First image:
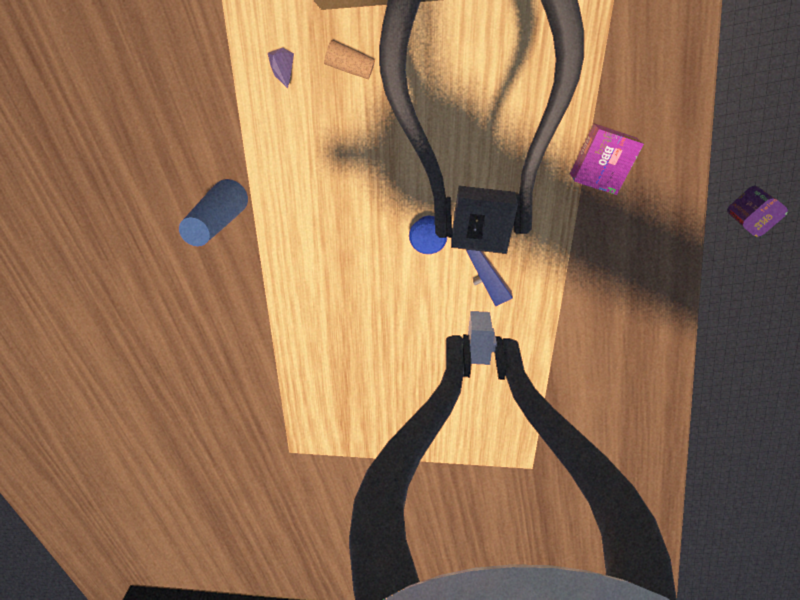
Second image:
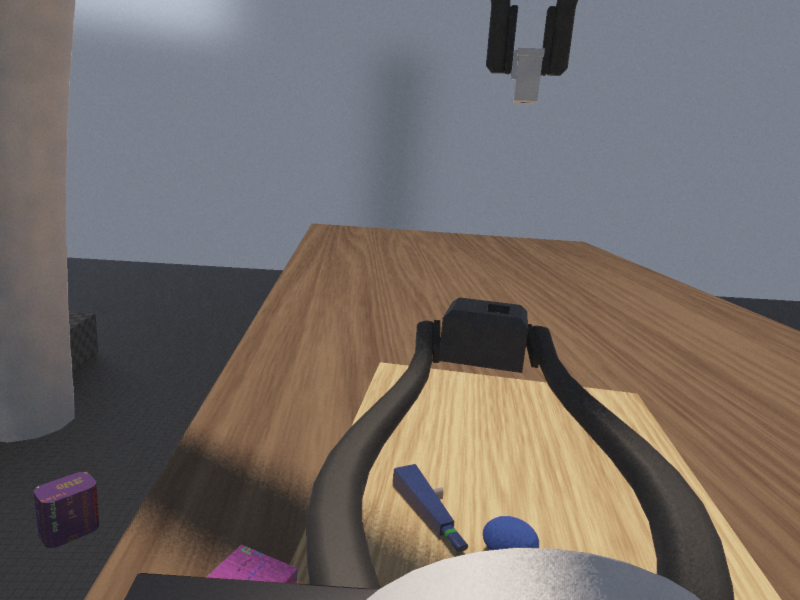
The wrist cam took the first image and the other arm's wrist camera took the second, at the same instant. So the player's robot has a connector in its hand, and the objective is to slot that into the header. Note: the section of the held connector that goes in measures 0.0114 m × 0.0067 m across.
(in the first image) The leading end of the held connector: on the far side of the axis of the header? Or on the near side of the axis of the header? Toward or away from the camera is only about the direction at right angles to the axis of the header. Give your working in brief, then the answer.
The first image: leading end at (478, 325), header at (476, 226)
The second image: leading end at (524, 102), header at (498, 308)
Let g be the gap along the axis, d the offset away from the first image's camera, and s the offset to the right in the first image
s ≈ -1.4 mm
In the first image it looks 33.6 mm out along the axis: 0.44 g + 0.9 d + 0.01 s = 33.6
In the second image it looks 62.7 mm out along the axis: 0.98 g + 0.21 d - 0.04 s = 62.7
Solving: g = 62.5 mm, d = 6.8 mm
Answer: far side
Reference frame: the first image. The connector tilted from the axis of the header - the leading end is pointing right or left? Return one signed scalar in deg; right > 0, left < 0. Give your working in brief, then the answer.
Leading end at (478, 325)
10 mm back along its center line: (480, 340)
If it were straight, that would be at (479, 343)
The difference has a component of 0.9 px right
At about 3.07 px/mm, that's 0.9 / 3.07 = 0.3 mm
Its rear end leans asin(0.3 / 10) = 2° that way, so its leading end points left
Answer: -2
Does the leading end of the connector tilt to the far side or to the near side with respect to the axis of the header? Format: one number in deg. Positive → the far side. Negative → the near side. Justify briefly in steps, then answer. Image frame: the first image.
If it were straight, the connector would be seen about 36° from end-on
It's seen about 31° from end-on
Its rear end leans 36 - 31 = 5° to the near side, so its leading end points to the far side
Answer: 5
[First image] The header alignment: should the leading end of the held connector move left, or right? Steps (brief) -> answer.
Leading end at (478, 325), header at (476, 226)
Gap along the axis ≈ 62.6 mm
Pushed straight in, it lands at (473, 241)
Its miss has a component of 3.3 px left
Scale that way ≈ 2.32 px/mm
Offset = 3.3 / 2.32 = 1.4 mm
Answer: right
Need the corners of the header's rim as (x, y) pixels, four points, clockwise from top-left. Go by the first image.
(470, 213), (486, 215), (482, 239), (466, 237)
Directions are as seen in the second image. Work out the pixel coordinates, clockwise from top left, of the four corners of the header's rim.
(488, 303), (510, 306), (509, 314), (486, 311)
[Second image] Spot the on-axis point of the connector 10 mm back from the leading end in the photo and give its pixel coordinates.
(528, 66)
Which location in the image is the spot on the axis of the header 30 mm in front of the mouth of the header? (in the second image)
(510, 212)
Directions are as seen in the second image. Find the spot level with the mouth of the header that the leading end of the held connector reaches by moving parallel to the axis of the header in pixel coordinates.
(499, 304)
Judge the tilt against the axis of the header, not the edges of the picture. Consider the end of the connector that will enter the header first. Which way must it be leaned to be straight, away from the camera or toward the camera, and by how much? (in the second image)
Toward the camera, 6°
